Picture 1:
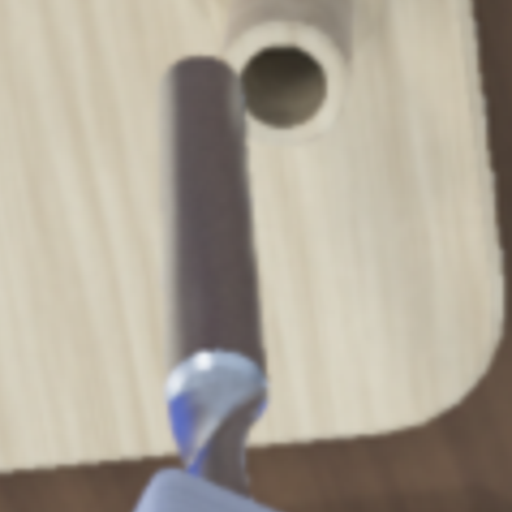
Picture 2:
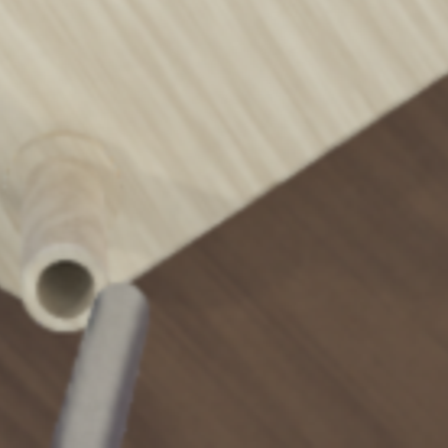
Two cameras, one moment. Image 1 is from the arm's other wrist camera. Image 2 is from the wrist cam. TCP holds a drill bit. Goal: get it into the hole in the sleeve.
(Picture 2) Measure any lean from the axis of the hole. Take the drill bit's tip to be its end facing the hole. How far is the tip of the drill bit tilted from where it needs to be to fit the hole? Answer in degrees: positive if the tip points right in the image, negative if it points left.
+8°
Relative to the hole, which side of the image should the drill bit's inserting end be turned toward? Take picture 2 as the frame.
Left
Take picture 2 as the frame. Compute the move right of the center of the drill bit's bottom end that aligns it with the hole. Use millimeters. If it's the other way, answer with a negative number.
-5
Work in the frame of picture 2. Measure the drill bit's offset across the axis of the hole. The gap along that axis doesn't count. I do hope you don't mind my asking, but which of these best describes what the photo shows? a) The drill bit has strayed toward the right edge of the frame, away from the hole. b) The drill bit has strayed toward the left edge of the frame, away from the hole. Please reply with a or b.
a
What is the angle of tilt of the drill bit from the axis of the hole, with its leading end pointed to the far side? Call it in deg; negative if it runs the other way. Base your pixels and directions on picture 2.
+6
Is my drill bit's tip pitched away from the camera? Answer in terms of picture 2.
Yes.
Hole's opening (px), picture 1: (282, 86)
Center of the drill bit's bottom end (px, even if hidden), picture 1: (200, 89)
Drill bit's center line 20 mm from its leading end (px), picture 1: (209, 251)
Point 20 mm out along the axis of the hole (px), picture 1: (269, 197)
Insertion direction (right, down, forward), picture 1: [0.10, -0.41, 0.90]
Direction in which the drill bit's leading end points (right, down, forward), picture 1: [0.00, -0.55, 0.84]
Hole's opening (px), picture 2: (65, 289)
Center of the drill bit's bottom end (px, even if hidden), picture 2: (121, 310)
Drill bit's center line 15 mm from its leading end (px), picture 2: (103, 377)
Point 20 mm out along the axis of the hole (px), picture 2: (69, 400)
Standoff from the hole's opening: 5 mm
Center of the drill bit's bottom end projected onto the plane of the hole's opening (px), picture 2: (119, 282)
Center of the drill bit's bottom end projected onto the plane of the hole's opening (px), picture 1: (205, 62)
